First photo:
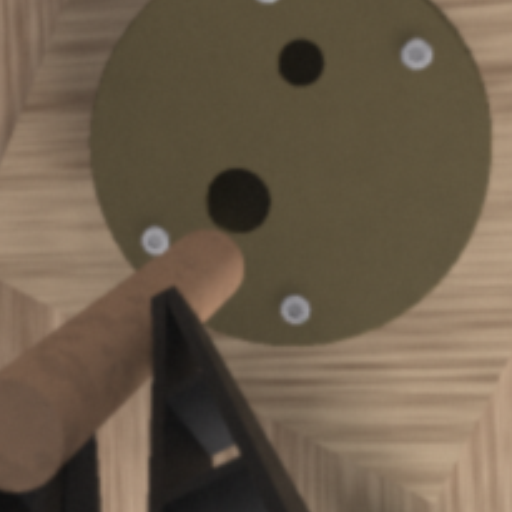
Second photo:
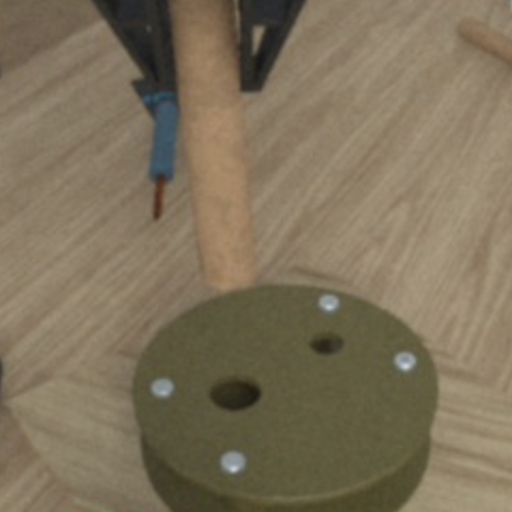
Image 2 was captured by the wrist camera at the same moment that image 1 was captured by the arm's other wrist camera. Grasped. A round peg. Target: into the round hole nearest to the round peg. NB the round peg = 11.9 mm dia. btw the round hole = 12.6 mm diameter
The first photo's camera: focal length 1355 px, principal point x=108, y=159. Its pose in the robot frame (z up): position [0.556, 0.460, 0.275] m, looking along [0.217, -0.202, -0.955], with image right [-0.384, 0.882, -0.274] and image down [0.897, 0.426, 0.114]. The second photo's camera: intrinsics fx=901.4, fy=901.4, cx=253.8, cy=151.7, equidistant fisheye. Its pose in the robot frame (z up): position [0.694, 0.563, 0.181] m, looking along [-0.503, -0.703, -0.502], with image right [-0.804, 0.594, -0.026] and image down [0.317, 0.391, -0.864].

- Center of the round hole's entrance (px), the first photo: x=237, y=201
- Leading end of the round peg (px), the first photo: x=207, y=265
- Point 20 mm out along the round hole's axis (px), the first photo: x=216, y=217
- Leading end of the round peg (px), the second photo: x=228, y=271
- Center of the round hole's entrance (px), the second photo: x=235, y=392
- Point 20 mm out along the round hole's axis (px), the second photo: x=231, y=330
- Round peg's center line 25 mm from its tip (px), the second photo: x=218, y=169
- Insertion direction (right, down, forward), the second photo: [0.03, 0.86, 0.50]
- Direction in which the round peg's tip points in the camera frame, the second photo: [0.07, 0.86, 0.50]
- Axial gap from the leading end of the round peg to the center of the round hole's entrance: 0.0411 m
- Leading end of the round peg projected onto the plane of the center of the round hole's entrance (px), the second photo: x=236, y=407
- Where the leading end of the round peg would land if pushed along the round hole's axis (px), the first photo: x=252, y=224
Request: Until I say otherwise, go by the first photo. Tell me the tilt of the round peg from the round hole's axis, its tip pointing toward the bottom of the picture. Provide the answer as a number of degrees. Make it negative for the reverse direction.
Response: -1
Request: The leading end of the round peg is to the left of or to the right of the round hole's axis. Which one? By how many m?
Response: 0.0028 m right
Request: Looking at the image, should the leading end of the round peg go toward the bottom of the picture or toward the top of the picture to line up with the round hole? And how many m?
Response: 0.0043 m up
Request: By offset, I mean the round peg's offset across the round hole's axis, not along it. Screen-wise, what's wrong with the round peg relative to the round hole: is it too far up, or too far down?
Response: It's too far down on the screen.
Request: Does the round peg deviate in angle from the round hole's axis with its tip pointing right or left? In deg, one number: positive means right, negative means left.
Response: 2
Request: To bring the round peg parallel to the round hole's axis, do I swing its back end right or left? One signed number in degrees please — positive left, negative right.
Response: -2
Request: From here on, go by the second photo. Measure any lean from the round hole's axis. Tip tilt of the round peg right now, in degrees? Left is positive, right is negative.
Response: -2°
